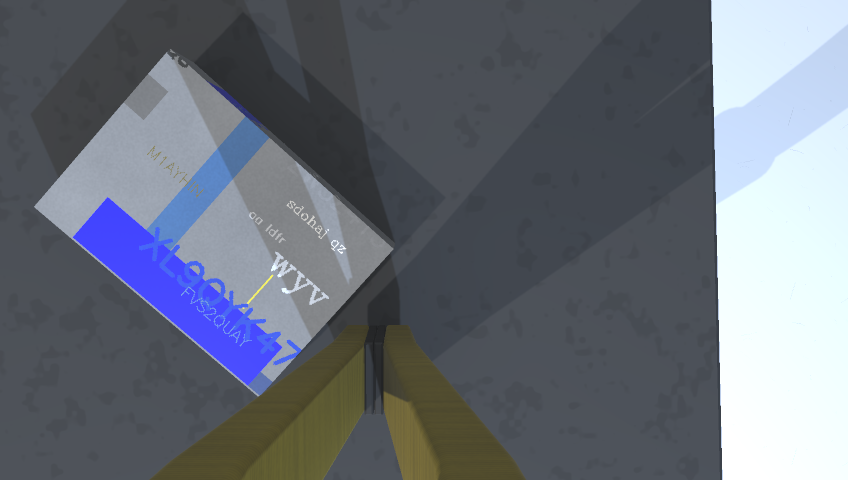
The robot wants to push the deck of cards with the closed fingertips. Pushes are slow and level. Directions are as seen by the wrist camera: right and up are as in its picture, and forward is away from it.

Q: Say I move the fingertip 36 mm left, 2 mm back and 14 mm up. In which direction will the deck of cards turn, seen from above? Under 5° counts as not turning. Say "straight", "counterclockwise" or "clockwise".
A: clockwise
